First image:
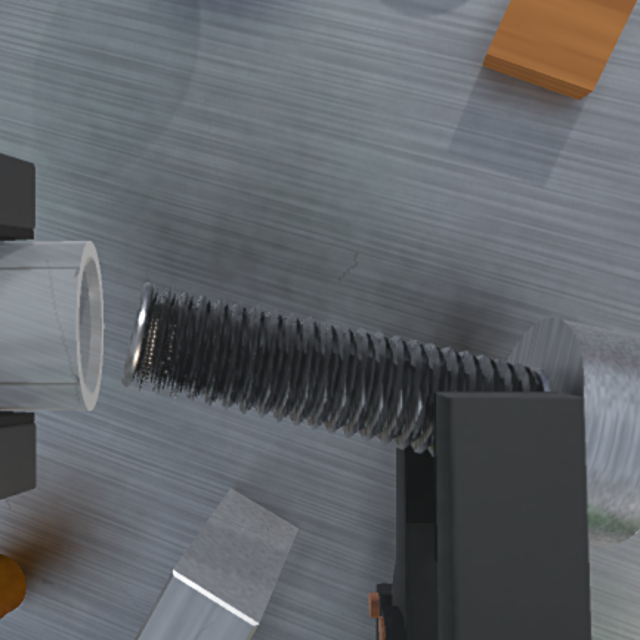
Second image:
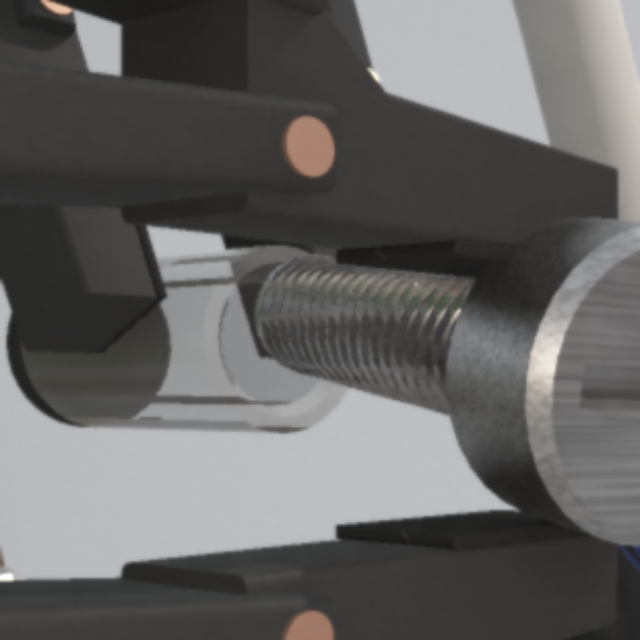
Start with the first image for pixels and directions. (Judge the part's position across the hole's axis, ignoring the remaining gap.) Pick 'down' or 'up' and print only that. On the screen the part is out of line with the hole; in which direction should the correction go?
up
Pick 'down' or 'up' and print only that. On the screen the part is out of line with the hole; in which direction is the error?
down
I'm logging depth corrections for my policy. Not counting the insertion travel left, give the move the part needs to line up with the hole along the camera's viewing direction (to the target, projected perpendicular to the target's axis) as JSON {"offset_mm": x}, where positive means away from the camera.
{"offset_mm": 3}
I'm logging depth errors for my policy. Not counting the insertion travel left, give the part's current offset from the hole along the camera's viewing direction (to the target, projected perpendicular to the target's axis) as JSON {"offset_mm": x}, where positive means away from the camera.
{"offset_mm": -3}
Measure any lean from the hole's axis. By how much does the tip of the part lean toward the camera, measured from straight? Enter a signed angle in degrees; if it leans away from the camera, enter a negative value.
8°
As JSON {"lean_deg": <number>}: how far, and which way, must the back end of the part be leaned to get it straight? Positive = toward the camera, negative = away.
{"lean_deg": 8}
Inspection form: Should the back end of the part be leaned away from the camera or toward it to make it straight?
The back end should be leaned 8° toward the camera.
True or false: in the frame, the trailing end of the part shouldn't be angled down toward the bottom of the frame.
True
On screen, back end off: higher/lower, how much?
Lower, 13°
